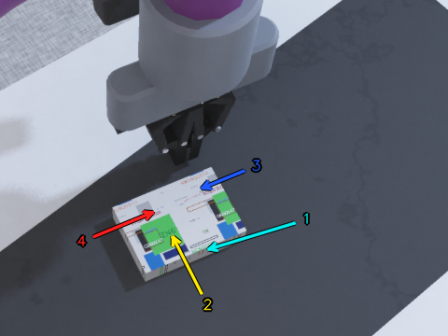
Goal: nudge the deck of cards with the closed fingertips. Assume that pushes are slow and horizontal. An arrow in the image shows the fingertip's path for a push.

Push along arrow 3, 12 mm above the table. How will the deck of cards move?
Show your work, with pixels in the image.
The push goes from (243, 170) to (202, 188).
In the image, it goes mostly left.
The center of mass is at (178, 223).
The push's line passes above the center of mass.
Pushing left, above the center of mass, turns it counterclockwise.
Answer: It slides, and turns counterclockwise by about 5° (seen from above).
